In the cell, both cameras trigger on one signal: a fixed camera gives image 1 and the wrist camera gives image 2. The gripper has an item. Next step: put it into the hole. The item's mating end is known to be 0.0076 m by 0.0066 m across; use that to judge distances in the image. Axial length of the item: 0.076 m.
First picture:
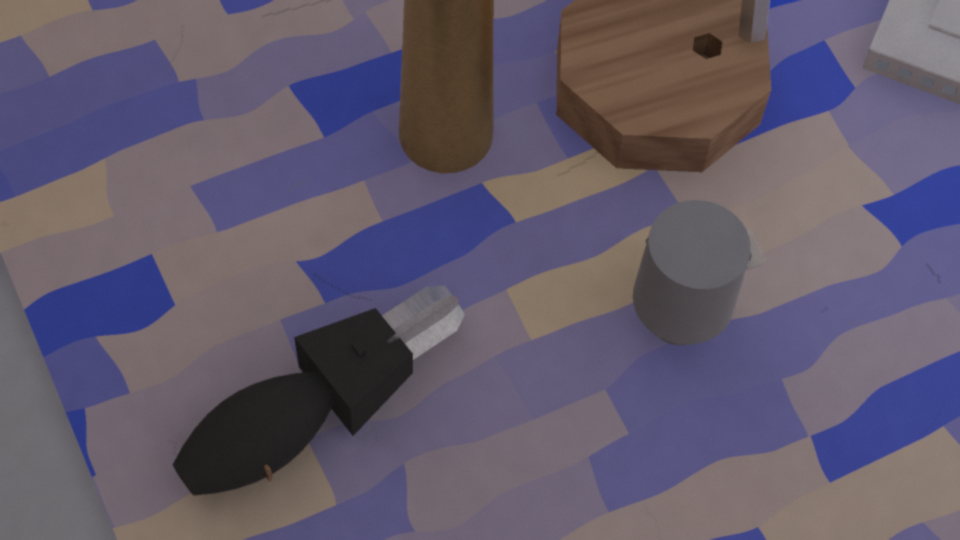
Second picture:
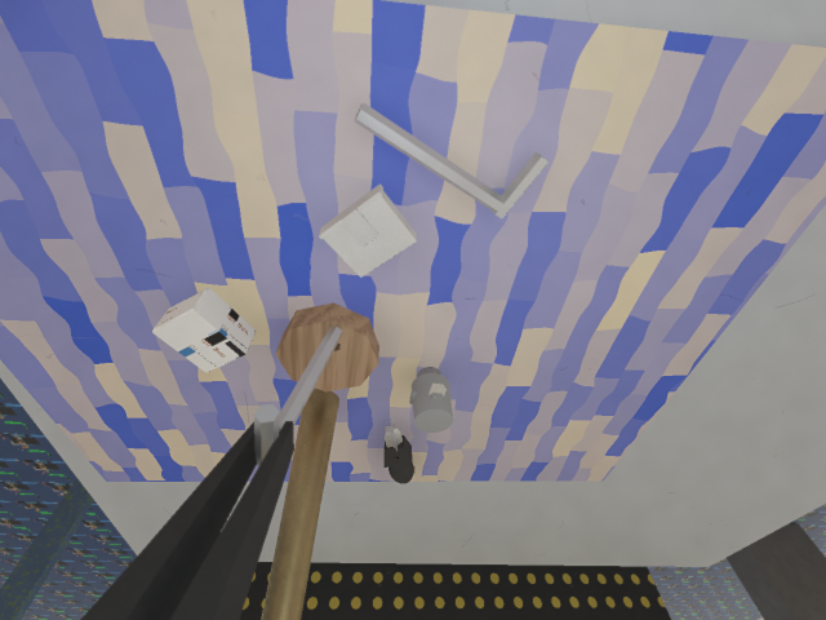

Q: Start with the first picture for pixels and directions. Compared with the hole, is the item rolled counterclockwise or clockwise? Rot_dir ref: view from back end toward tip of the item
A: clockwise

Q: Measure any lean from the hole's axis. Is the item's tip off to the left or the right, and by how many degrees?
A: The right, 7°

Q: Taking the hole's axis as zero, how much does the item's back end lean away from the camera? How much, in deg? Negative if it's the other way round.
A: 11

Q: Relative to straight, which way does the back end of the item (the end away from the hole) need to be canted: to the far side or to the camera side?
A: Camera side

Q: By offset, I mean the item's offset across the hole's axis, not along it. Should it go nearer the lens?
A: Yes
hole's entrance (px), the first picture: (707,46)
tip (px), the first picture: (752,34)
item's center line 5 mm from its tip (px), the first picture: (754,18)
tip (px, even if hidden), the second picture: (336,331)
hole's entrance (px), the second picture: (333,346)
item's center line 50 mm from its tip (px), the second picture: (293,407)
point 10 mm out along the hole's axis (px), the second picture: (331,359)
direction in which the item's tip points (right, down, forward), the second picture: [0.18, -0.57, 0.80]
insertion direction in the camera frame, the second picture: [-0.04, -0.62, 0.78]
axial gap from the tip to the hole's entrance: 0.7 mm
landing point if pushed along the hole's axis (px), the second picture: (336,330)
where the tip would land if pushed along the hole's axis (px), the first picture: (751,36)

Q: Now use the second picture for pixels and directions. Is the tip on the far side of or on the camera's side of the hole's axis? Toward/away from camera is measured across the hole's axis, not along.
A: camera's side

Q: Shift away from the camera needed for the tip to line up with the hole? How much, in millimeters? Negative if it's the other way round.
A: 11.7
